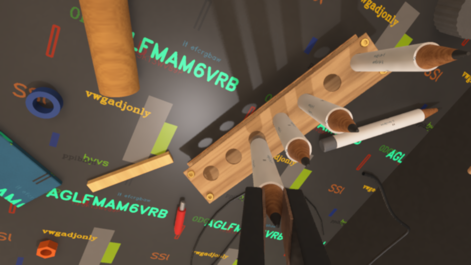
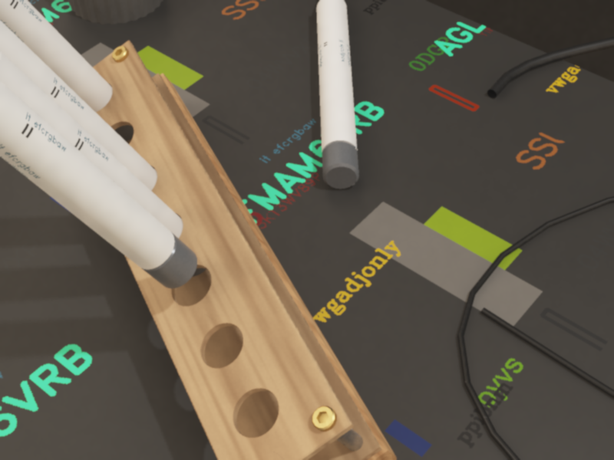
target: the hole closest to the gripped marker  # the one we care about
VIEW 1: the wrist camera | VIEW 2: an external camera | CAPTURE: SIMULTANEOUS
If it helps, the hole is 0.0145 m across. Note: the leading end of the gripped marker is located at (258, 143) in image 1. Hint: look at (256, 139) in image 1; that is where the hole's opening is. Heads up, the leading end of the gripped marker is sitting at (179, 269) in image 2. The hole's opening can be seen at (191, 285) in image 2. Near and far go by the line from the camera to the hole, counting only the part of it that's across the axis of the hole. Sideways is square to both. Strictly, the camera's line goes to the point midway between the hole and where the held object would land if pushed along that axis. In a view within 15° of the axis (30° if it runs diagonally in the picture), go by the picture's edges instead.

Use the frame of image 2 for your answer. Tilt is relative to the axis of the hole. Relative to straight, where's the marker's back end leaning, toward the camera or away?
It's leaning away from the camera.

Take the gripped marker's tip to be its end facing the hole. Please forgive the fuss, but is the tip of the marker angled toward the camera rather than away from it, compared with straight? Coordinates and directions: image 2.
Yes
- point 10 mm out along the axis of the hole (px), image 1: (257, 141)
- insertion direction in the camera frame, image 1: [0.05, -0.21, 0.98]
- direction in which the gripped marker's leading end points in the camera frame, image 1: [0.03, -0.17, 0.98]
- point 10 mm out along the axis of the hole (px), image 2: (174, 271)
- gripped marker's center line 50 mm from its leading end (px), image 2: (78, 184)
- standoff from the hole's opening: 9.5 mm
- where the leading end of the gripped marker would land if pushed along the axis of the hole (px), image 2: (195, 282)
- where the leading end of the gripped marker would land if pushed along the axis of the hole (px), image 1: (257, 140)
